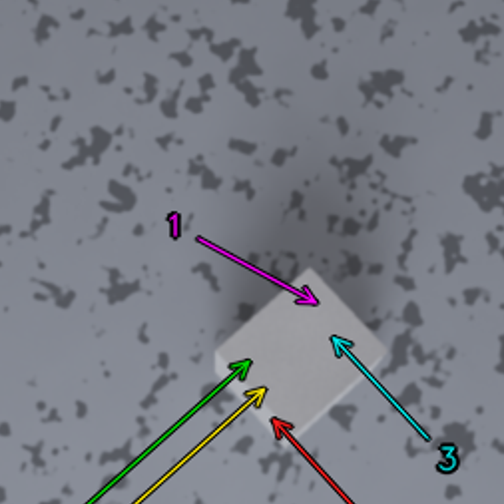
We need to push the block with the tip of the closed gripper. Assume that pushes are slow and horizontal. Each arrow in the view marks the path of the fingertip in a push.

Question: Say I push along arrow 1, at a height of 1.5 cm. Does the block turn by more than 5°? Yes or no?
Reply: Yes
